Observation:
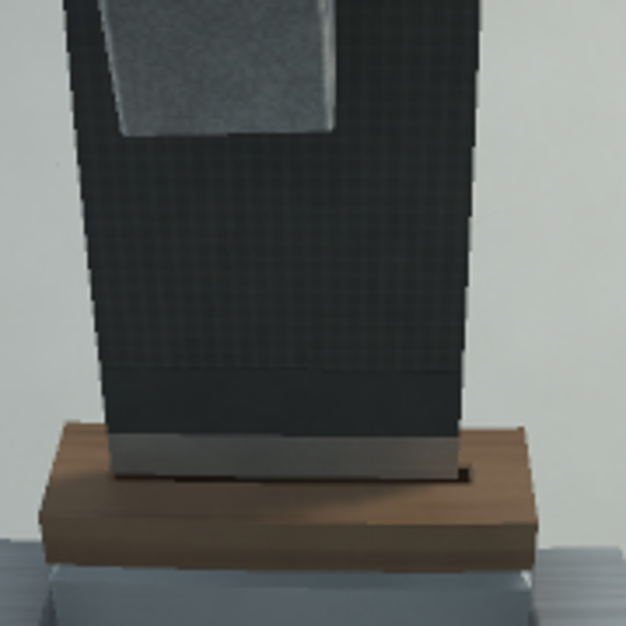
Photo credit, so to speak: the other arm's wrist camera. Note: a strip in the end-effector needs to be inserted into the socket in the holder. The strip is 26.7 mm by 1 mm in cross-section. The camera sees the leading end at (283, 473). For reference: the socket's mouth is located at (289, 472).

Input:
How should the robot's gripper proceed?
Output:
It's lined up and straight, so guide it straight in.
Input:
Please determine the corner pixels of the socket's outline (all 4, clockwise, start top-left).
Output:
(113, 460), (468, 465), (470, 482), (109, 477)
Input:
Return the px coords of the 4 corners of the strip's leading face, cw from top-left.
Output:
(115, 465), (454, 470), (455, 478), (113, 473)
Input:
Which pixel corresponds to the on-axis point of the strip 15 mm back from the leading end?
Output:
(278, 309)
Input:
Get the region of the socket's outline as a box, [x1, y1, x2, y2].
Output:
[109, 460, 470, 482]
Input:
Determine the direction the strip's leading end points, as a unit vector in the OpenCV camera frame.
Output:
[-0.01, 0.87, 0.49]
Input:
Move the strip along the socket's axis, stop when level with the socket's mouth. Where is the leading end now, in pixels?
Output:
(283, 474)
